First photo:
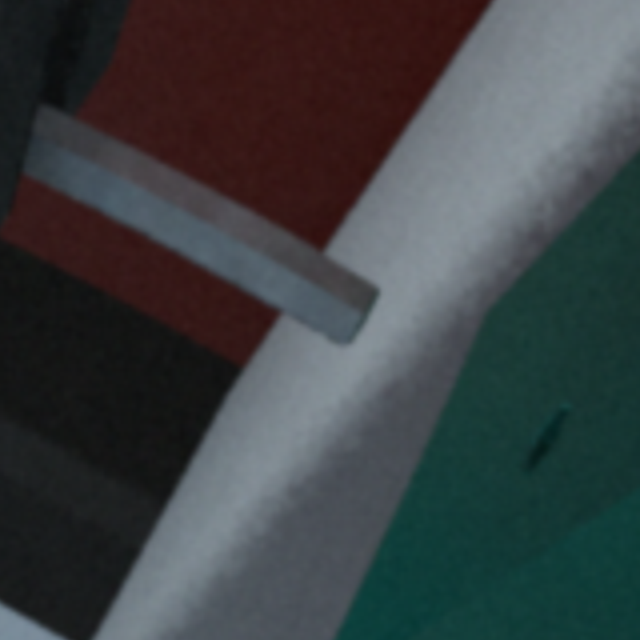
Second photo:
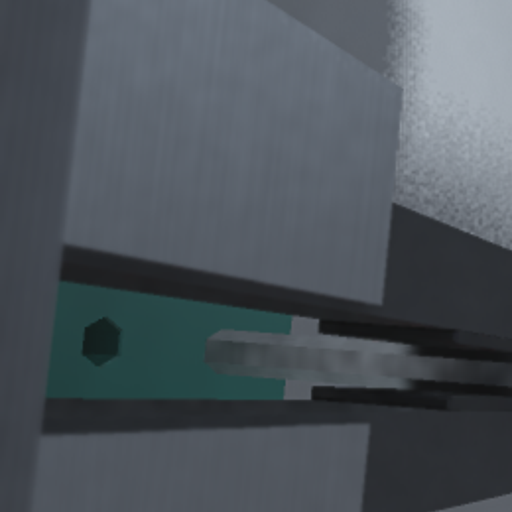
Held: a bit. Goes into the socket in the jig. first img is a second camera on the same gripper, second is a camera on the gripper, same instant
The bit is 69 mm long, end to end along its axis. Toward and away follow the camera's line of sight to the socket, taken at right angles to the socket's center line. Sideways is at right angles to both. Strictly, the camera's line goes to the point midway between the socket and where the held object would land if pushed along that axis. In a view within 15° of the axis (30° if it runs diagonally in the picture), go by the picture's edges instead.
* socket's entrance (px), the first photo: [544, 438]
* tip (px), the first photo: [363, 319]
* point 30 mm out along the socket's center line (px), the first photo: [227, 240]
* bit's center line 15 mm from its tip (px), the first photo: [199, 224]
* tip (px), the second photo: [216, 351]
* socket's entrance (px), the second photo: [103, 342]
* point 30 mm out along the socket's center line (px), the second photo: [297, 357]
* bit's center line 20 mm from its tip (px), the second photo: [347, 361]
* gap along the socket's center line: 17.6 mm
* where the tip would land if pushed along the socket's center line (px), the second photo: [103, 342]
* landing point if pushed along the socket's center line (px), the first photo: [544, 438]
